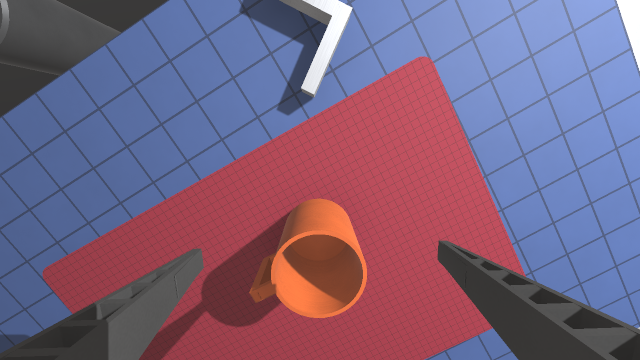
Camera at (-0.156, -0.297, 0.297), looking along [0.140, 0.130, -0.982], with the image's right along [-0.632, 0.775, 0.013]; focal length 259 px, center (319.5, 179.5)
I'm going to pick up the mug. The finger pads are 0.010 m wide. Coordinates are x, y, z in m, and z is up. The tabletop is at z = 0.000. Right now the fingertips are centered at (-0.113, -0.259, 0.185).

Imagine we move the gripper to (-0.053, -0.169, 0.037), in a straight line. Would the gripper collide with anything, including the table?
Yes

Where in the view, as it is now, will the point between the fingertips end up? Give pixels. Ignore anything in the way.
(347, 277)

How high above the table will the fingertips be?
0.037 m

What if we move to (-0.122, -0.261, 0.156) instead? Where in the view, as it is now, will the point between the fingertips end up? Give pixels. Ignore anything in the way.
(327, 216)

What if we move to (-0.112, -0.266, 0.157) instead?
(309, 225)
